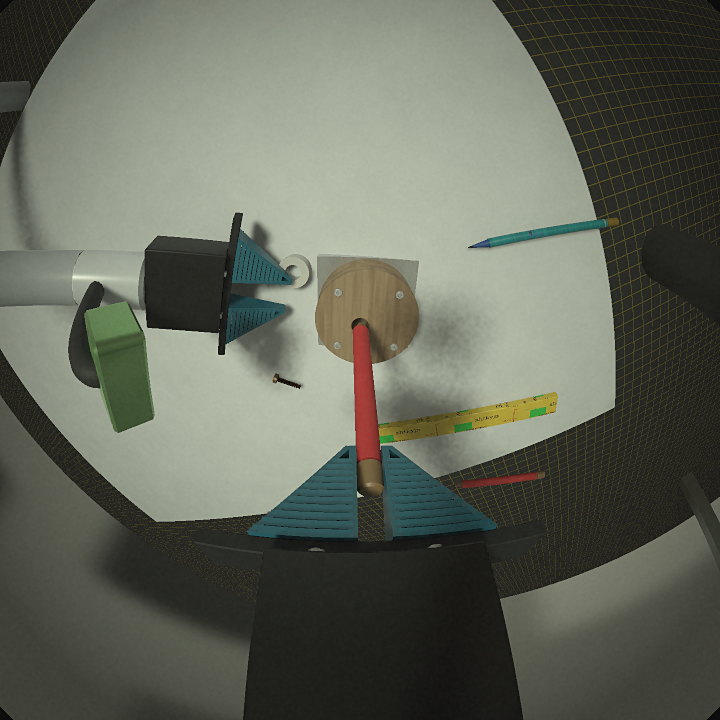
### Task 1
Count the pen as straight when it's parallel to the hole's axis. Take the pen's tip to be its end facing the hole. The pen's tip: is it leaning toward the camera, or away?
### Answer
toward

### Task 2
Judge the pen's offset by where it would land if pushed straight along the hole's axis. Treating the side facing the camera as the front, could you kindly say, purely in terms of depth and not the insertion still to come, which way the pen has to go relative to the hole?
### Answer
Toward the back
